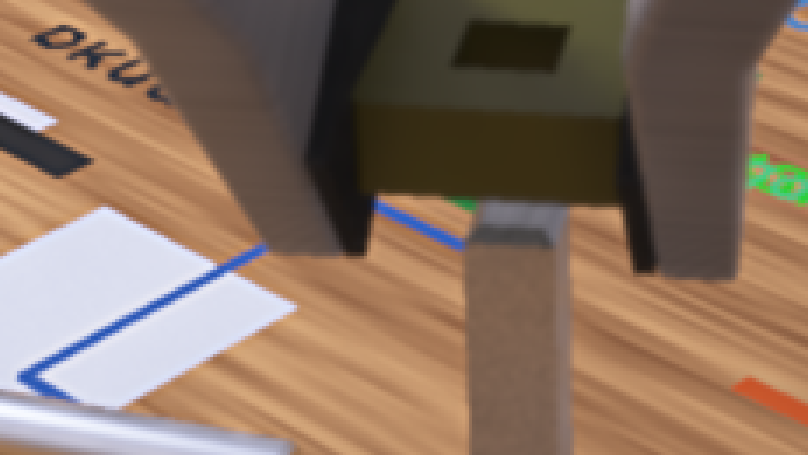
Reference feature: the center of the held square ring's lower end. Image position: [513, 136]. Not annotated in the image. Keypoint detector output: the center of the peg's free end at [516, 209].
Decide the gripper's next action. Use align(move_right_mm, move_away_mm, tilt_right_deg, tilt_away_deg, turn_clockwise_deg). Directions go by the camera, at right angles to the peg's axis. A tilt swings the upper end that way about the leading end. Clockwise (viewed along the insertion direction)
align(0.1, 0.1, 0, 0, 0)
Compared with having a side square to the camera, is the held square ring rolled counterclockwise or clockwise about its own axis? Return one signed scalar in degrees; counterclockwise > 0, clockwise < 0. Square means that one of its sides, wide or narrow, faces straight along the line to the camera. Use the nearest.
-11
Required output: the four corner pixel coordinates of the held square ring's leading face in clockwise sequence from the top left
[411, 68], [660, 82], [626, 212], [353, 195]
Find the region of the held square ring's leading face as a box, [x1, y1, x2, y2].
[353, 68, 660, 212]
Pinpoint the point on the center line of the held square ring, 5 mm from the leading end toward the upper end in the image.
[512, 68]
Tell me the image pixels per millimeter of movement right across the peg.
15.2
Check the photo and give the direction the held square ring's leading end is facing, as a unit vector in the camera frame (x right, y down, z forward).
[-0.03, 0.91, 0.41]
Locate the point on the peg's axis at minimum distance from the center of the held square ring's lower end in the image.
[515, 135]
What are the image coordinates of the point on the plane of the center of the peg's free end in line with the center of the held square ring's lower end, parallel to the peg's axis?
[515, 210]
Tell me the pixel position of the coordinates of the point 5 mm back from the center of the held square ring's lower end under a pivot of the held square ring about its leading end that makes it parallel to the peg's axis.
[512, 68]
